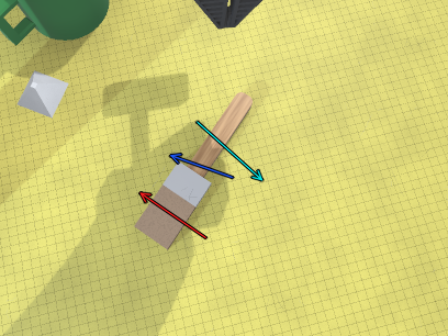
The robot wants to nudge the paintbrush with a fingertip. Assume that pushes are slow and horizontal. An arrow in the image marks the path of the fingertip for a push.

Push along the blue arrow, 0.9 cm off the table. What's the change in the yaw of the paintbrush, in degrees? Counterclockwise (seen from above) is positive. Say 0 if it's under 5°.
34
